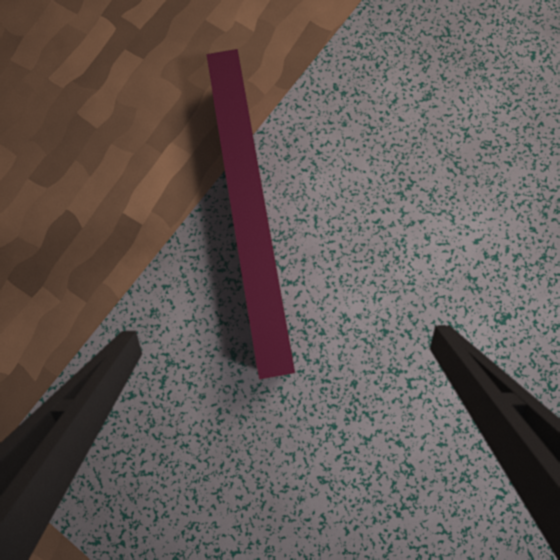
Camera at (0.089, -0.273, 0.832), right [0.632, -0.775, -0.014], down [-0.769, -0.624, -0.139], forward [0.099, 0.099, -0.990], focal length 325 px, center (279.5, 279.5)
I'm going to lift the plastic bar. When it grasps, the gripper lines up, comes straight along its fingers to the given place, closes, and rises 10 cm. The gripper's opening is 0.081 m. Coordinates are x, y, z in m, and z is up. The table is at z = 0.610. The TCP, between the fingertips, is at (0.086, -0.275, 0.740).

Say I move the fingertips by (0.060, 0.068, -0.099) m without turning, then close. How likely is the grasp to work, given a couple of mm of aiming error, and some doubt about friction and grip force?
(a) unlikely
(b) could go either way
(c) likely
b
